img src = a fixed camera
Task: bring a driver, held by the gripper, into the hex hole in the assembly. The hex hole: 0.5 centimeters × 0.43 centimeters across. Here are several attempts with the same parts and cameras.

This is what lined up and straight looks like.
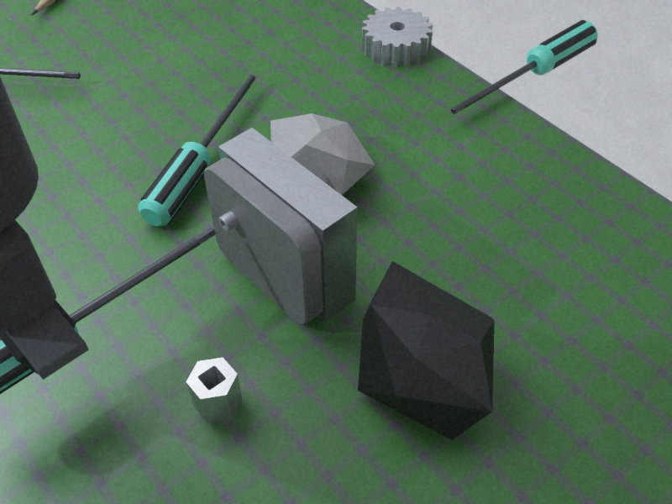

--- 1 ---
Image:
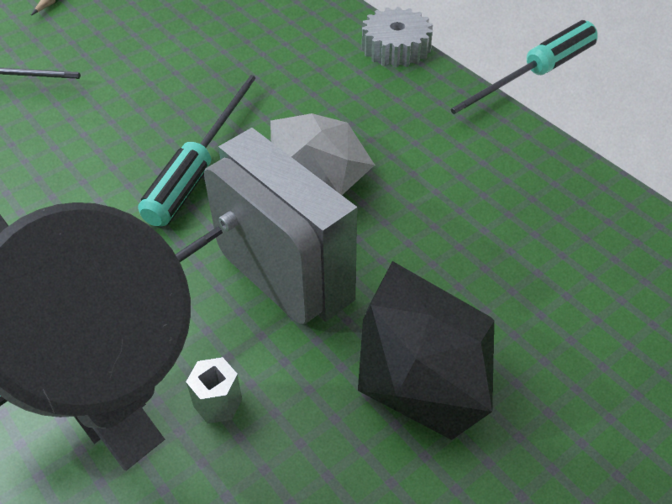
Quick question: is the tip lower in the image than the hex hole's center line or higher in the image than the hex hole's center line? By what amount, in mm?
lower, 1.3 mm
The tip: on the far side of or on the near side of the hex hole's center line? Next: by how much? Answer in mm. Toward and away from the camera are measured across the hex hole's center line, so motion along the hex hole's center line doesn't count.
far side, 0.7 mm
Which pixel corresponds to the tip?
(220, 229)
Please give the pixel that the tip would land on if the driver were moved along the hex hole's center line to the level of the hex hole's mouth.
(224, 227)
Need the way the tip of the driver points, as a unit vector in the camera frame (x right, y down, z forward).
[0.71, -0.54, 0.46]
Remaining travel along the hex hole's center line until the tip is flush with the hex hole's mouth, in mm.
2.7 mm

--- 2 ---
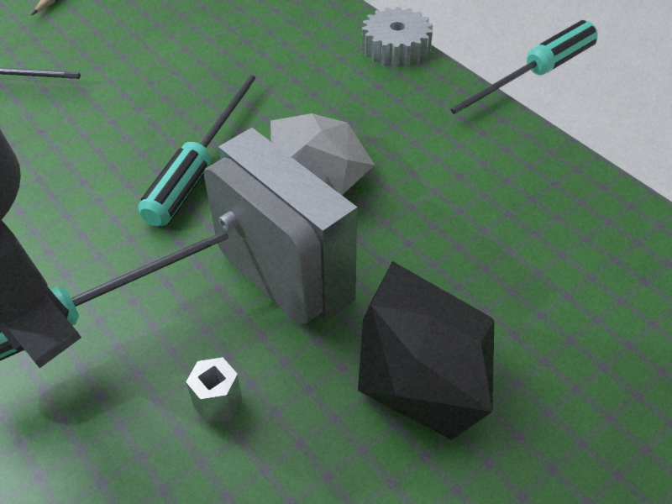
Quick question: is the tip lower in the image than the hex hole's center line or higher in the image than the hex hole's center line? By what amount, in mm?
lower, 5.1 mm
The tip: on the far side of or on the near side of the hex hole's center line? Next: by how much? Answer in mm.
far side, 1.7 mm
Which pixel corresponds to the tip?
(226, 234)
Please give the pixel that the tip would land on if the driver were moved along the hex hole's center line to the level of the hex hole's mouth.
(227, 233)
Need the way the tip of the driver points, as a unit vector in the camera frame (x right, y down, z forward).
[0.85, -0.41, 0.33]
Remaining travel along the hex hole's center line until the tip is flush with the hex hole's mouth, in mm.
0.5 mm

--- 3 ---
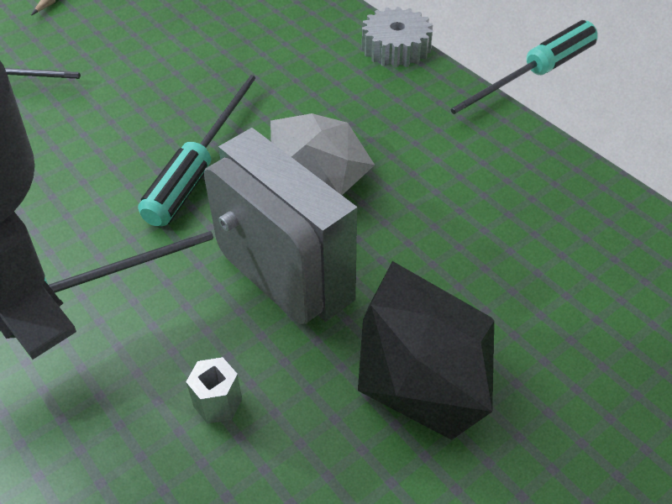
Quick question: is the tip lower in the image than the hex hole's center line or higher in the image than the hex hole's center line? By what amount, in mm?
lower, 1.4 mm
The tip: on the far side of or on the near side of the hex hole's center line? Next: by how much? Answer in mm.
far side, 1.9 mm
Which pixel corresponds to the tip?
(211, 235)
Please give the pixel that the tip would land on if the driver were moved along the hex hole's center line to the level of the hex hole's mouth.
(223, 227)
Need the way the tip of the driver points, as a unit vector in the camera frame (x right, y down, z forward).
[0.87, -0.32, 0.37]
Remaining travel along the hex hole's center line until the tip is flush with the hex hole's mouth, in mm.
7.4 mm

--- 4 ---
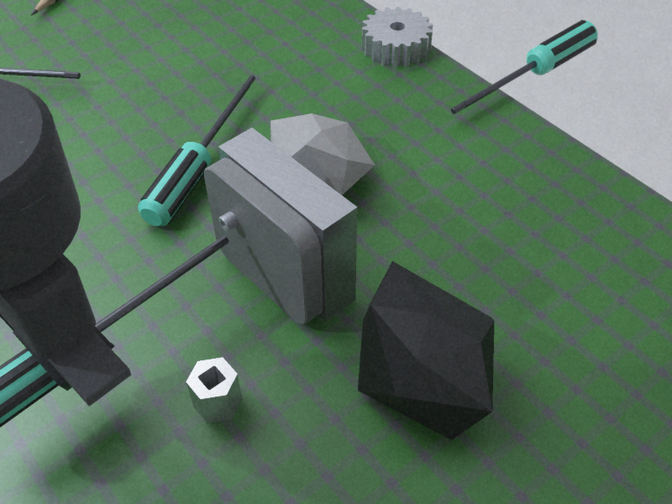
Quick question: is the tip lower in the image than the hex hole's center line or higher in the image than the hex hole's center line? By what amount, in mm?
lower, 6.9 mm
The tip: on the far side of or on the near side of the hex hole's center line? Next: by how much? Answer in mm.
far side, 2.2 mm
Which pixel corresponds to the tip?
(226, 238)
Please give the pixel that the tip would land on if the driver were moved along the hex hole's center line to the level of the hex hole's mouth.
(229, 236)
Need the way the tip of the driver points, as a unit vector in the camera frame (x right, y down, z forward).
[0.70, -0.54, 0.47]
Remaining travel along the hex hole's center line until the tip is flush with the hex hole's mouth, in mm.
1.9 mm

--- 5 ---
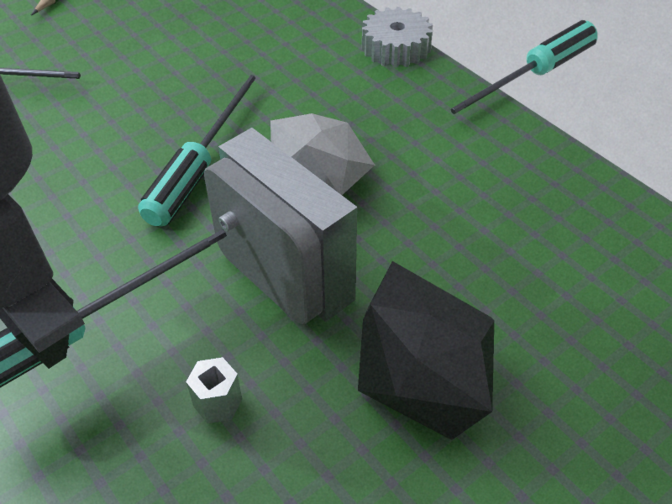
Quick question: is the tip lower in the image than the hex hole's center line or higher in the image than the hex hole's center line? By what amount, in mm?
lower, 3.8 mm
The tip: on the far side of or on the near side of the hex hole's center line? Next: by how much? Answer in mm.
near side, 1.4 mm
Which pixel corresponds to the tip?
(224, 232)
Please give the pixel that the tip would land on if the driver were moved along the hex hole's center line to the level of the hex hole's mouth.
(228, 230)
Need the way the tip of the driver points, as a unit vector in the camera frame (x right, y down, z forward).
[0.77, -0.48, 0.42]
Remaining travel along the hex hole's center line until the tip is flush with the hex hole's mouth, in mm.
2.4 mm

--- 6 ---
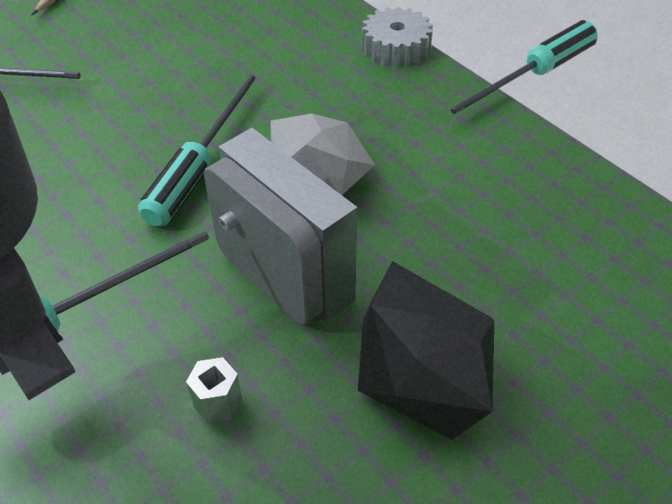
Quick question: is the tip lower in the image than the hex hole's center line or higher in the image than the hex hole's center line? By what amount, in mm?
0.0 mm
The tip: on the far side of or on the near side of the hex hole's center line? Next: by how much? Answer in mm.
0.0 mm
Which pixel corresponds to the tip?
(207, 235)
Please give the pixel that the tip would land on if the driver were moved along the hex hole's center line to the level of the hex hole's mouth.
(223, 224)
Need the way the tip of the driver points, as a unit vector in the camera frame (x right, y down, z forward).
[0.79, -0.44, 0.43]
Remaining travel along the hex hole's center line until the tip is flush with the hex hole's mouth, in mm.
10.2 mm

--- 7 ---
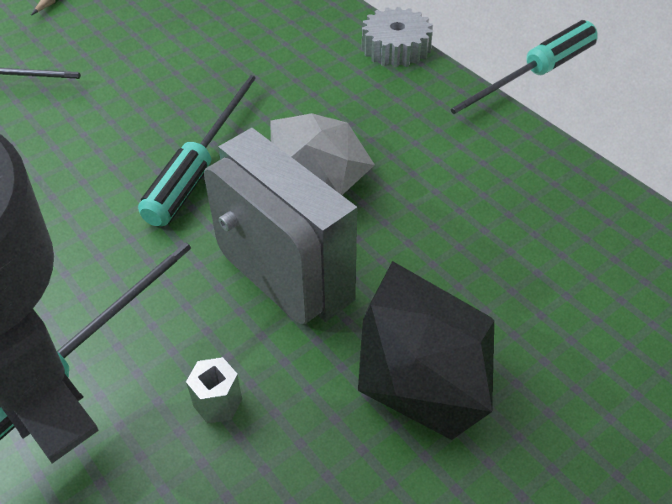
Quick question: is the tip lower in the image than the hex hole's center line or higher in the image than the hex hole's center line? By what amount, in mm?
higher, 0.4 mm
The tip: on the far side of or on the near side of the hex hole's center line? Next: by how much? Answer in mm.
far side, 1.8 mm
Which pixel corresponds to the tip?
(188, 245)
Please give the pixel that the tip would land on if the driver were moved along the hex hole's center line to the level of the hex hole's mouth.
(221, 224)
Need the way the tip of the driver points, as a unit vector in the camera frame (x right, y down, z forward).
[0.61, -0.61, 0.51]
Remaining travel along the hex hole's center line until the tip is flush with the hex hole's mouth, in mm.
20.9 mm
